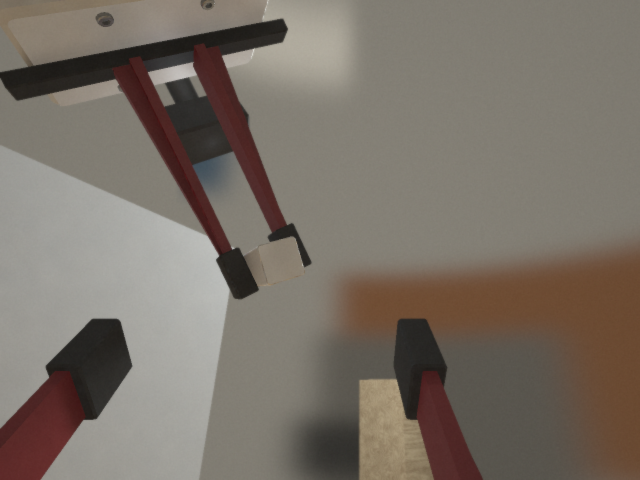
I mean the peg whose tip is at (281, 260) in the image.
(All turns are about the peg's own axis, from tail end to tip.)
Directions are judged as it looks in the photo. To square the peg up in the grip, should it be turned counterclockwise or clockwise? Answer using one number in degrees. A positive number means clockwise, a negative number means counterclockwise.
-9

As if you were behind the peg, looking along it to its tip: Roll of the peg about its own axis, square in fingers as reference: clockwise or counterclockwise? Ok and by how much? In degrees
9° counterclockwise

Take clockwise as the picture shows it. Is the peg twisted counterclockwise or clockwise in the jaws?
Clockwise

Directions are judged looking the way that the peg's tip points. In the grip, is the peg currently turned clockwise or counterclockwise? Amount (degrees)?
9° counterclockwise
